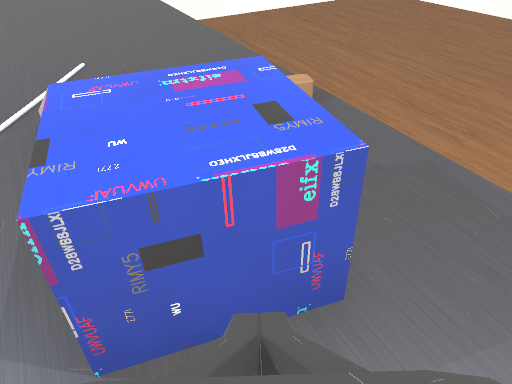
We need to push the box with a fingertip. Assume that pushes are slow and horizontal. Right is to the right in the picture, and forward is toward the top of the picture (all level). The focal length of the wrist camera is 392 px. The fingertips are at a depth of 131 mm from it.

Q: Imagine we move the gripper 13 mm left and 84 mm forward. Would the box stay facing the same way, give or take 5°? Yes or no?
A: No

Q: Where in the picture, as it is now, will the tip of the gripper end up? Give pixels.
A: [232, 190]

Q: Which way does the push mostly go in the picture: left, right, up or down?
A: up

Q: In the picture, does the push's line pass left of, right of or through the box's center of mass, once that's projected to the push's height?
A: Right of it
